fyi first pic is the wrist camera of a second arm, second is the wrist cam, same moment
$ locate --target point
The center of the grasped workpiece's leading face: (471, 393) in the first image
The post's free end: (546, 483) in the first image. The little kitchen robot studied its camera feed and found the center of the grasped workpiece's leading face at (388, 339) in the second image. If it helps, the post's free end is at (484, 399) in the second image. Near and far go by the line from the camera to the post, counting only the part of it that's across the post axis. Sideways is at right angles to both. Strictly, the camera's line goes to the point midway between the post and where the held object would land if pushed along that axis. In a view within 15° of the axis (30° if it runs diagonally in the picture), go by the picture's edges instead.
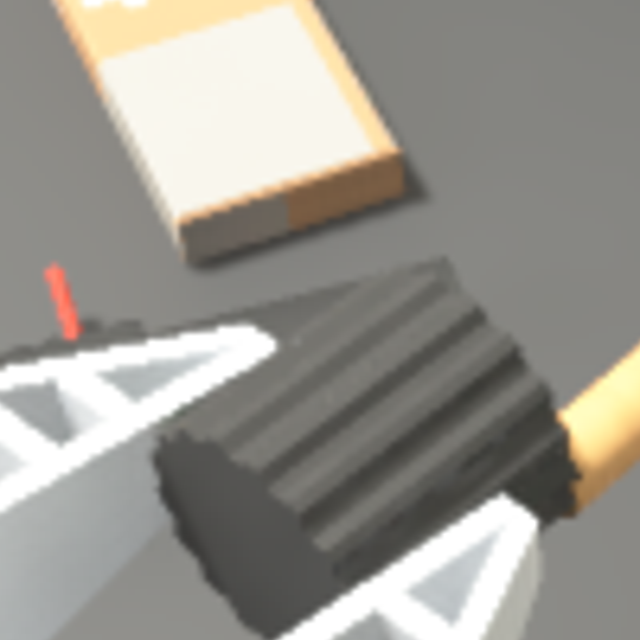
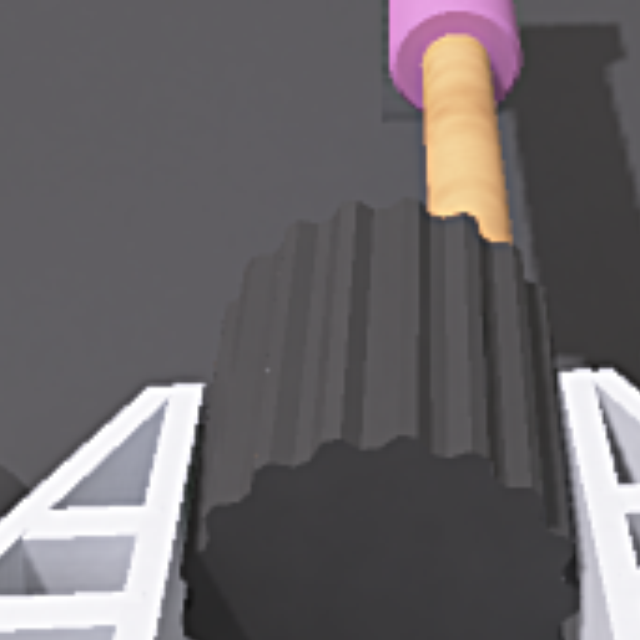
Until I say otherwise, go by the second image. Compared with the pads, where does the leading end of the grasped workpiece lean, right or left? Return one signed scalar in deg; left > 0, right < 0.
-2
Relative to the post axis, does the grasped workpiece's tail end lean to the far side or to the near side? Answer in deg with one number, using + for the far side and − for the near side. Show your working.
If it were straight, the grasped workpiece would be seen about 39° from end-on
It's seen about 39° from end-on
Its tail end leans 39 - 39 = 0°
So: 0
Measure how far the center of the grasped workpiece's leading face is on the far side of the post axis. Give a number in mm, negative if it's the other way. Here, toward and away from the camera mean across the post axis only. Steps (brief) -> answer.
The second image: leading end at (388, 339), post at (484, 399)
The first image: leading end at (471, 393), post at (546, 483)
Let g be the gap along the axis, d the offset away from the second image's camera, and s the offset to the right in the second image
s ≈ -6.6 mm
In the second image it looks -4.5 mm out along the axis: 0.66 g + 0.75 d + 0.03 s = -4.5
In the first image it looks -0.1 mm out along the axis: 0.9 g + 0.36 d - 0.25 s = -0.1
Solving: g = 0.5 mm, d = -6.2 mm
So: -6.2
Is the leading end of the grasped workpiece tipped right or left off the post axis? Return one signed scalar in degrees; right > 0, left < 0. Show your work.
Leading end at (388, 339)
20 mm back along its center line: (380, 574)
If it were straight, that would be at (390, 573)
The difference has a component of 10.0 px left
At about 17.08 px/mm, that's 10.0 / 17.08 = 0.6 mm
Its tail end leans asin(0.6 / 20) = 2° that way, so its leading end points right
So: 2
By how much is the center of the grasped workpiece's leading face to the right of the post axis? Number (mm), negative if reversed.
-6.6
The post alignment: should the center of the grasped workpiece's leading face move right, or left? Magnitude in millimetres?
right, 6.6 mm
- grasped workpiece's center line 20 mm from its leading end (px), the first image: (276, 544)
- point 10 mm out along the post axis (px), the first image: (455, 560)
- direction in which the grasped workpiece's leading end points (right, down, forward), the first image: [0.66, -0.56, 0.50]
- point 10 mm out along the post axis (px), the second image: (494, 508)
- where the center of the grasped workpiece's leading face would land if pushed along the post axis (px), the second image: (388, 335)
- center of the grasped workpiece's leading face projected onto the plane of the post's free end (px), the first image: (475, 390)
